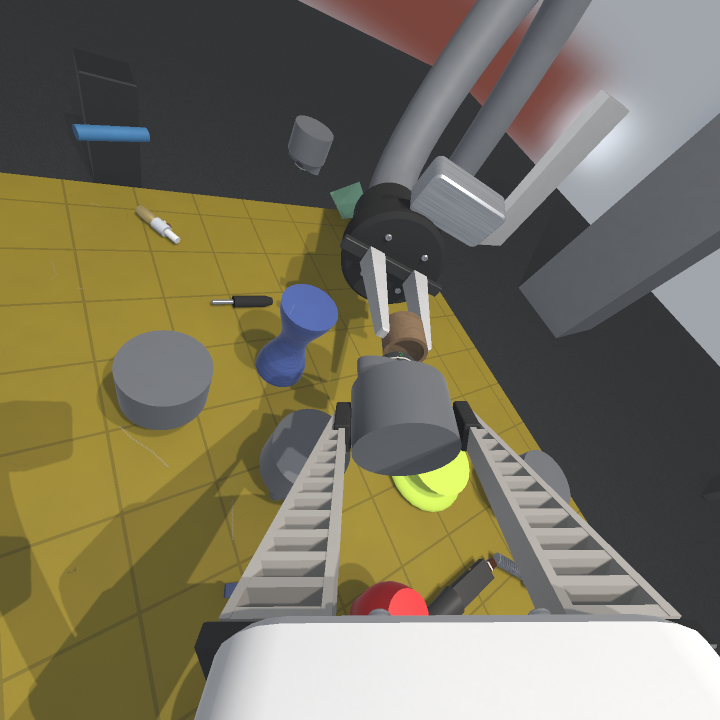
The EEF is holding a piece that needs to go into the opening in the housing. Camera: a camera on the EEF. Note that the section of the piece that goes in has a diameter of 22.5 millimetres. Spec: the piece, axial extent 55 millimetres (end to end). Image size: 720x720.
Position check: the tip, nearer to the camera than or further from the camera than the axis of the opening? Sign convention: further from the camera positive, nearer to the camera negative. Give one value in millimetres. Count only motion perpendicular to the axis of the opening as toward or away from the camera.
-5.3
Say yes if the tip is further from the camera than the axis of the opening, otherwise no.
no
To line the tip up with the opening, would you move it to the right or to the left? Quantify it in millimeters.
6.8 mm right
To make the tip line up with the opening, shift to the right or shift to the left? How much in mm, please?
6.8 mm right
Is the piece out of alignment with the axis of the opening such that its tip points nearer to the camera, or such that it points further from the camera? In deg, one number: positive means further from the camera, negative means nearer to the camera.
0.7
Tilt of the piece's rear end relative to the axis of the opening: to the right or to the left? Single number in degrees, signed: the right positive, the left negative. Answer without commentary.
0.7
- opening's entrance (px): [405, 353]
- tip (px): [395, 364]
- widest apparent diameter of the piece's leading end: 37 px
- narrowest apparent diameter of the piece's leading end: 24 px
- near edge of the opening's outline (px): [404, 340]
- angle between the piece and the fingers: 23.5°
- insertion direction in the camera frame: [-0.01, -0.74, 0.67]
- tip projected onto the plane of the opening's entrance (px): [393, 349]
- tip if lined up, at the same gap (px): [407, 368]
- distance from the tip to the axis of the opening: 8.6 mm
